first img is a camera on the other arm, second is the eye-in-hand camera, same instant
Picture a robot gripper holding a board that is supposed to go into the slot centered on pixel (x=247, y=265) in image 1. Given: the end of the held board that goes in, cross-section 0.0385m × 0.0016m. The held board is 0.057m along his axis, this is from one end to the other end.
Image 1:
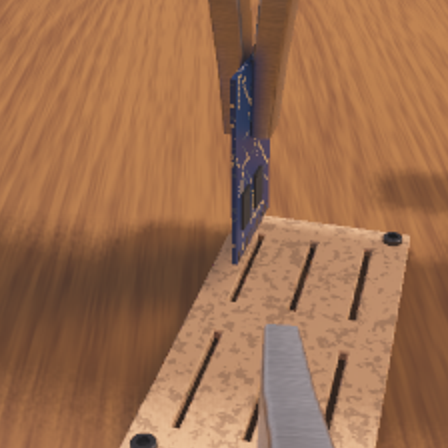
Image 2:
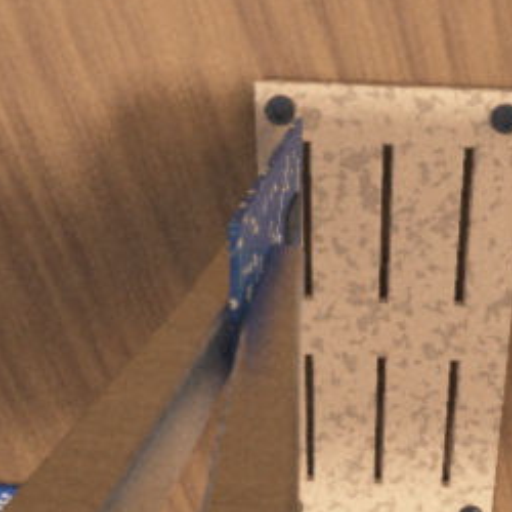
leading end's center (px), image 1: (251, 234)
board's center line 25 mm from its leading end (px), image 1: (251, 161)
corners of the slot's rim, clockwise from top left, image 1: (258, 233), (264, 234), (235, 301), (228, 300)
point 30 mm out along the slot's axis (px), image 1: (249, 179)
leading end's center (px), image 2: (298, 204)
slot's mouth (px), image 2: (306, 224)
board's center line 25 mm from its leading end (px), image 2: (276, 253)
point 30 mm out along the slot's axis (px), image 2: (286, 289)
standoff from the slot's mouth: 6.6 mm
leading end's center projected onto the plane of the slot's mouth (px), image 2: (302, 193)
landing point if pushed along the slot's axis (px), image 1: (250, 252)
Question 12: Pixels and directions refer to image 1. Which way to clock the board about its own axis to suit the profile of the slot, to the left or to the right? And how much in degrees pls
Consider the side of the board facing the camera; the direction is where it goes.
1° right
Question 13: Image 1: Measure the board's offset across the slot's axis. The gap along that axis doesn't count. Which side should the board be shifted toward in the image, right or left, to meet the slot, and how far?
Left, 1.0 mm
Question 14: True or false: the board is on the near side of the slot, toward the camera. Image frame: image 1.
False
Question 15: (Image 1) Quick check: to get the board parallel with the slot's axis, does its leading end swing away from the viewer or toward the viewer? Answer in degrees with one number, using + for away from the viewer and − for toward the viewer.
2
